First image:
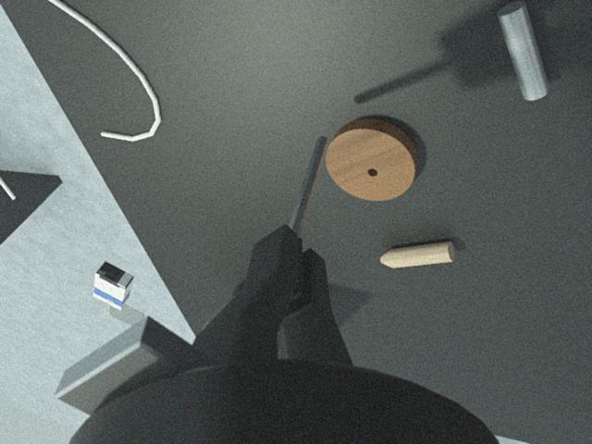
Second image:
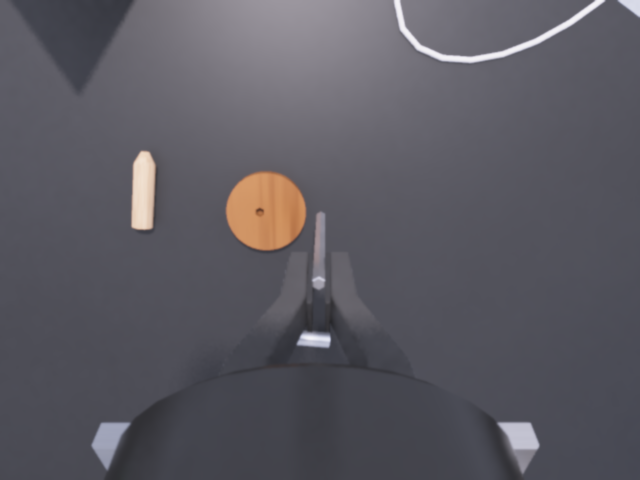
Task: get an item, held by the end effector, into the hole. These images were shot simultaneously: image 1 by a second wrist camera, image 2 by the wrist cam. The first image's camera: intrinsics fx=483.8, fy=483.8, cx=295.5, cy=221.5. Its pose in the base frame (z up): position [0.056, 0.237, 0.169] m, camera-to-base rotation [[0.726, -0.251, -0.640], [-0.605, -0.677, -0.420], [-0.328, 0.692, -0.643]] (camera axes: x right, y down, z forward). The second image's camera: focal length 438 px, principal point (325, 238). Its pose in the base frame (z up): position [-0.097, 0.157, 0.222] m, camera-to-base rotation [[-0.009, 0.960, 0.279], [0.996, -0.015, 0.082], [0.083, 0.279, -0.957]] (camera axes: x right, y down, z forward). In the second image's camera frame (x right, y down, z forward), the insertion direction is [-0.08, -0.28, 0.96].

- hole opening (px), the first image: (372, 172)
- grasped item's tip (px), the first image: (323, 140)
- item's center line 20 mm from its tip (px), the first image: (312, 173)
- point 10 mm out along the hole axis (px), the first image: (367, 187)
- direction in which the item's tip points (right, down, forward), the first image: [0.23, -0.73, 0.64]
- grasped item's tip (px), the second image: (320, 216)
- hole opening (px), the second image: (259, 212)
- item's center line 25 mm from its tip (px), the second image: (320, 233)
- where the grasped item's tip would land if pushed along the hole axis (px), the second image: (319, 210)
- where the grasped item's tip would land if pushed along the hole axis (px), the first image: (332, 121)

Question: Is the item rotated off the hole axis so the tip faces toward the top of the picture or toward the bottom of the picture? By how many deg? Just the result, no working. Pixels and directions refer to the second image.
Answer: 3° up

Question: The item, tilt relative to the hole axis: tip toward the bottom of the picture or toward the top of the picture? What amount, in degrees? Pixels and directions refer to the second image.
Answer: 3° up

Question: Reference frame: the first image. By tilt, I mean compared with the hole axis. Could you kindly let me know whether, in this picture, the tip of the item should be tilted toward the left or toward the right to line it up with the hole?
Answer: The tip should be tilted toward the right.

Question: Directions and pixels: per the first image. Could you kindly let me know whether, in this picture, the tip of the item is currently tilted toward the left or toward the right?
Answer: The tip is tilted toward the left.

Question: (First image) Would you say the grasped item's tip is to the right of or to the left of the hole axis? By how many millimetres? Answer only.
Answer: 24.0 mm left

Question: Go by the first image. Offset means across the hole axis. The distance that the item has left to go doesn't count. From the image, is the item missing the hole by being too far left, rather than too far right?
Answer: Yes
